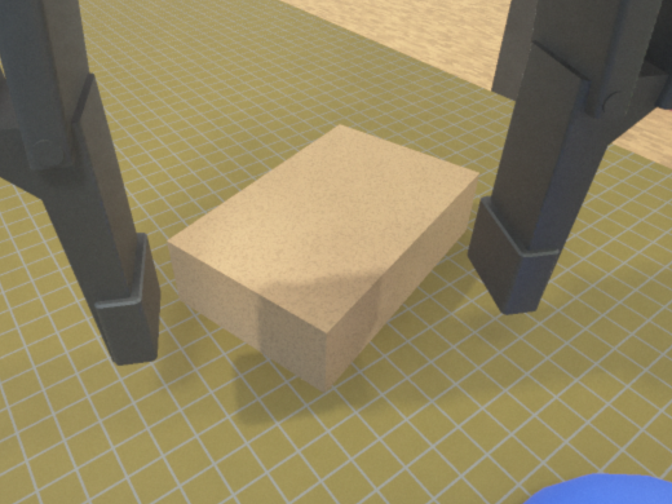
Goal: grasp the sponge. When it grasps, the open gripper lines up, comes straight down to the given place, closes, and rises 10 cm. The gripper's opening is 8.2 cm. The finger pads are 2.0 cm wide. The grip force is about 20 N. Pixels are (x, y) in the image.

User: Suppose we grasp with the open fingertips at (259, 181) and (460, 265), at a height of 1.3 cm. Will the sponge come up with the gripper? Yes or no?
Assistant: Yes
